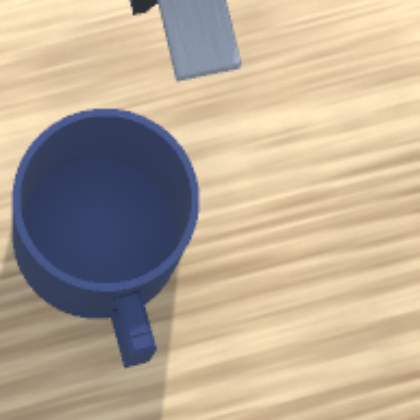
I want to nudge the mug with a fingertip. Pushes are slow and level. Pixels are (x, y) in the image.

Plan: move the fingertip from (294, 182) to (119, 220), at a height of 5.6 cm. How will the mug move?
It slides along with almost no turn.
